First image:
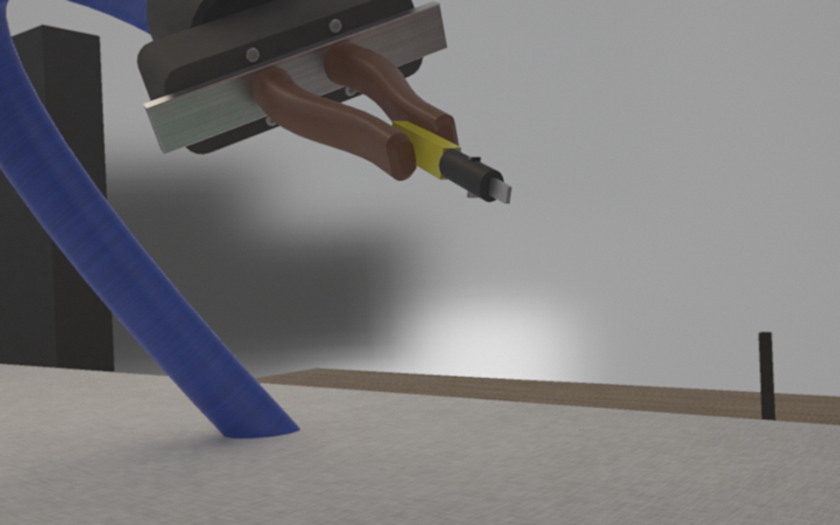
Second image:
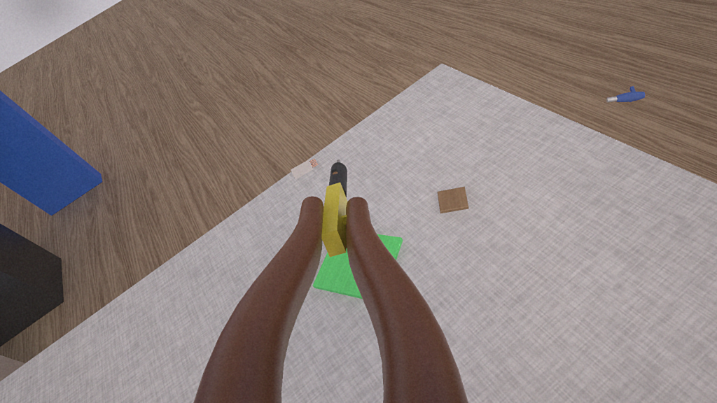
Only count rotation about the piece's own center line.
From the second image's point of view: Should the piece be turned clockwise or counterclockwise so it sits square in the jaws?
clockwise
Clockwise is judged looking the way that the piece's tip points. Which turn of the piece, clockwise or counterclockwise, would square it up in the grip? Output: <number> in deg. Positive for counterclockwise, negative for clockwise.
-20
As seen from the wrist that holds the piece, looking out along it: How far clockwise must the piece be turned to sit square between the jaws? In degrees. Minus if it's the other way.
20
